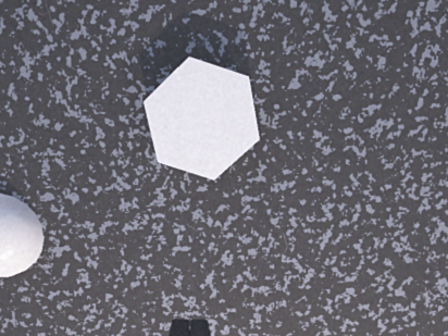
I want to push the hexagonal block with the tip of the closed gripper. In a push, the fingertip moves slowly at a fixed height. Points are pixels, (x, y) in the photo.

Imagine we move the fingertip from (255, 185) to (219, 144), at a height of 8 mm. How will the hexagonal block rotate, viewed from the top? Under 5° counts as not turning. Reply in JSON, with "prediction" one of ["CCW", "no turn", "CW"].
{"prediction": "no turn"}
